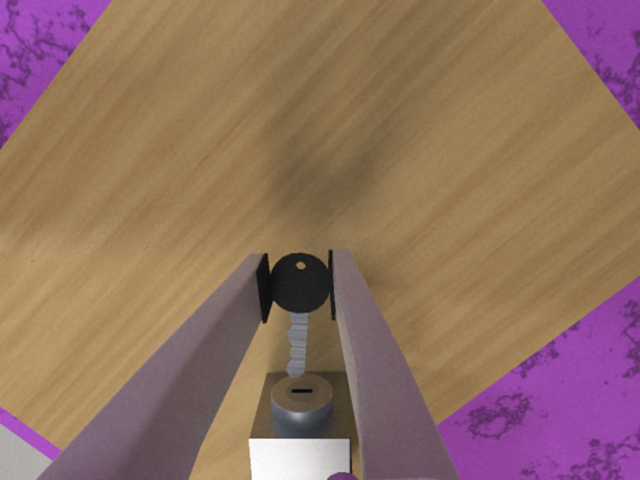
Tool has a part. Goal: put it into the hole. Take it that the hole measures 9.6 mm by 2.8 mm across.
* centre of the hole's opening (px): (301, 391)
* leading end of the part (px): (294, 376)
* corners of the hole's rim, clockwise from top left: (291, 389), (312, 389), (312, 392), (291, 393)
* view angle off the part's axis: 59°
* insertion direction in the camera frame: [0.02, 0.96, 0.29]
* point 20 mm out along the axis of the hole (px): (300, 352)
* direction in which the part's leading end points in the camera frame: [-0.07, 0.97, 0.22]
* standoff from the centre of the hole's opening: 9.1 mm
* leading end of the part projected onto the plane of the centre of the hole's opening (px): (295, 393)
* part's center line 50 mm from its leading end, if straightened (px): (289, 272)
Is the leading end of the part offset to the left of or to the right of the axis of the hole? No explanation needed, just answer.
left
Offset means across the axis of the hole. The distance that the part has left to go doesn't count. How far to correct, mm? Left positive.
-3.2 mm
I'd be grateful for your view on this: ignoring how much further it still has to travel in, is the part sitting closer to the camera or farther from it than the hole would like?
closer
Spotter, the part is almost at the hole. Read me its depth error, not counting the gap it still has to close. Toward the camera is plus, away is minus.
+1.5 mm
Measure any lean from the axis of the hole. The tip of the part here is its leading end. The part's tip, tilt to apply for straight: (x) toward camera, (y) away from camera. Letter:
y
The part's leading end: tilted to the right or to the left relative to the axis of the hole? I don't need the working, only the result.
left
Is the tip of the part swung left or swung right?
It's swung left.
